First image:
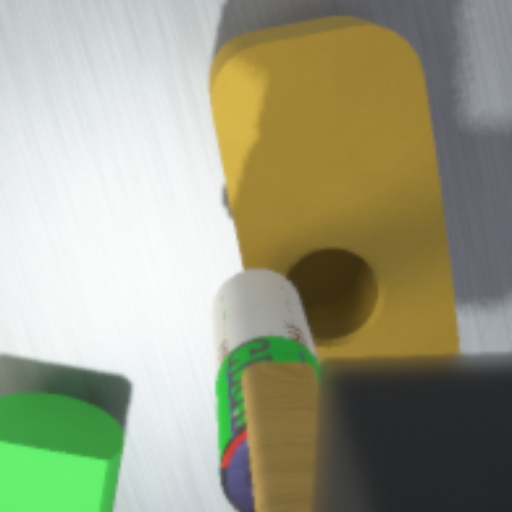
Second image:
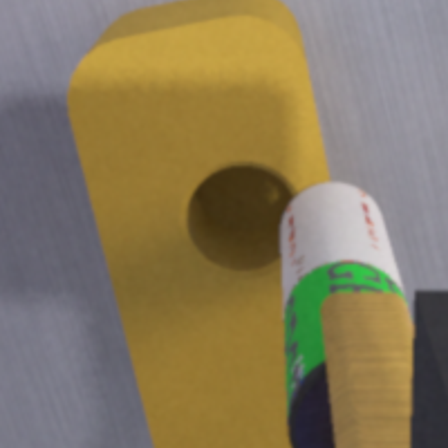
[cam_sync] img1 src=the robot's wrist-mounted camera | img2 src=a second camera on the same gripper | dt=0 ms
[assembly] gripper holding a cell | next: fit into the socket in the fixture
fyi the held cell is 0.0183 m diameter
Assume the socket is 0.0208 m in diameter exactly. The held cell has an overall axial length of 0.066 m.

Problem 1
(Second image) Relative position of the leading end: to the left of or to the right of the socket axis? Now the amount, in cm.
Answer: 1.62 cm right

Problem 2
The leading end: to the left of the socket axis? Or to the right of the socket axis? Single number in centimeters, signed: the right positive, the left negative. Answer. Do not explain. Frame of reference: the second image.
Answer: 1.62

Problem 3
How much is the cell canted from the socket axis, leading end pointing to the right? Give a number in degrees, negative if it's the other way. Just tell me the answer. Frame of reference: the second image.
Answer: 0

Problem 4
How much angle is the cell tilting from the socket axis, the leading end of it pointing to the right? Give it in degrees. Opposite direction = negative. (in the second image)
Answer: 0

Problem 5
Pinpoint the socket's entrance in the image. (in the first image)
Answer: x=330, y=296

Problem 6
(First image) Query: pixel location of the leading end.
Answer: x=256, y=310

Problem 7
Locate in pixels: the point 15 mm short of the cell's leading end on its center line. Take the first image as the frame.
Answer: x=261, y=338

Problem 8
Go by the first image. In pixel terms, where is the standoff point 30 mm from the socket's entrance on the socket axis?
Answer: x=353, y=354

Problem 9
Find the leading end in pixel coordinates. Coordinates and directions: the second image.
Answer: x=332, y=230

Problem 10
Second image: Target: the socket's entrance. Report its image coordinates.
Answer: x=242, y=221

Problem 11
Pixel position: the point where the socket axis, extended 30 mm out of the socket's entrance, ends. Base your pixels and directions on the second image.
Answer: x=238, y=289

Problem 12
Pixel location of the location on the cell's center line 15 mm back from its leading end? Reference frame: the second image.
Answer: x=337, y=263

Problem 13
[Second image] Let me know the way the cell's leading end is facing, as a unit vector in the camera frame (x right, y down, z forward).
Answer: [0.02, -0.25, 0.97]

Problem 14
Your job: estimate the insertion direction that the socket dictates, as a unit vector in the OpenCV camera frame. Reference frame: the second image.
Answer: [0.01, -0.24, 0.97]

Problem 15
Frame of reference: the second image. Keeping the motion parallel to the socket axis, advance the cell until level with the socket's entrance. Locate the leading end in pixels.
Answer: x=330, y=218

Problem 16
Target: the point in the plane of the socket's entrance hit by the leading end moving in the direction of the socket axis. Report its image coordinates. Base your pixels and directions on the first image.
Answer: x=254, y=299

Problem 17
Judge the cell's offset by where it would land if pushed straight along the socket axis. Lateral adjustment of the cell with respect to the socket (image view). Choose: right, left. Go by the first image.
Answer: Right
